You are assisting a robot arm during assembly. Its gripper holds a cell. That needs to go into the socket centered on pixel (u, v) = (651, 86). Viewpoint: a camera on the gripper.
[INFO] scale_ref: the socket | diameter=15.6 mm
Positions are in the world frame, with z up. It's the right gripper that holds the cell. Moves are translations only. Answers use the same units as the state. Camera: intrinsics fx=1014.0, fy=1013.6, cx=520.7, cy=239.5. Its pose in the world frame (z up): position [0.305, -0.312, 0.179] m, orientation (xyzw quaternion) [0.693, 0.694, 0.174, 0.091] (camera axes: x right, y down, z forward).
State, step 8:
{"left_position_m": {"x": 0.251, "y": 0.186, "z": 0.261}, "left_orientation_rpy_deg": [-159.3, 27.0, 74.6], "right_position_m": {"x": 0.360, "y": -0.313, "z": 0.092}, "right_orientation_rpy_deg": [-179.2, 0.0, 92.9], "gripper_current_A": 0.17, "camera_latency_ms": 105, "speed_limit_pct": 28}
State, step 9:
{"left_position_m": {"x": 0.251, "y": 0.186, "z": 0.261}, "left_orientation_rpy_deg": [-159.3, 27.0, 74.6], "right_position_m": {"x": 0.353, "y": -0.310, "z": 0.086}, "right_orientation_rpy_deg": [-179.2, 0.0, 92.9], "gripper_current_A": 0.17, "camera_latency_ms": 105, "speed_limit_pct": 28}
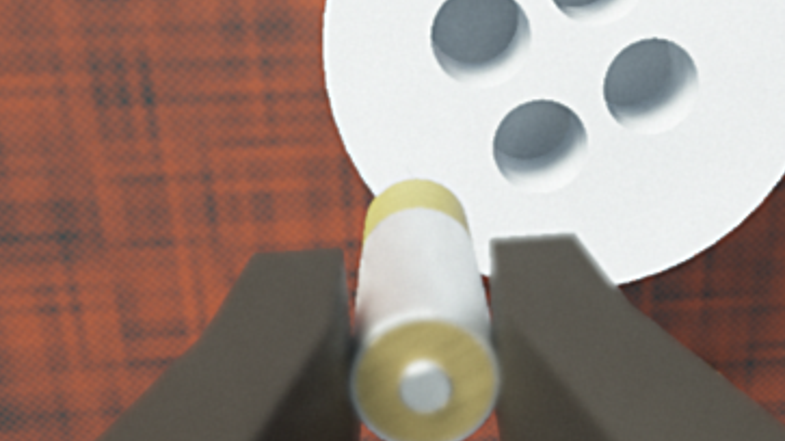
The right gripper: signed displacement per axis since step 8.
{"x": -0.007, "y": 0.003, "z": -0.006}
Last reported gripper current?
0.17 A
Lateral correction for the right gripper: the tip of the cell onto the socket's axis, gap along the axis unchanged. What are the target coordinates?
{"x": 0.338, "y": -0.273, "z": 0.086}
